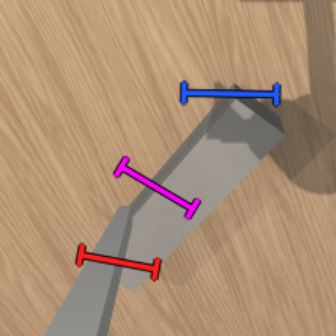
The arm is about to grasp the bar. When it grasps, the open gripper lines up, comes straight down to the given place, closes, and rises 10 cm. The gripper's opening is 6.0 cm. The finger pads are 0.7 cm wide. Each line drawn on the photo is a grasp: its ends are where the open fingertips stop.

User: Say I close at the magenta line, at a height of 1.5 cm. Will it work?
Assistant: No
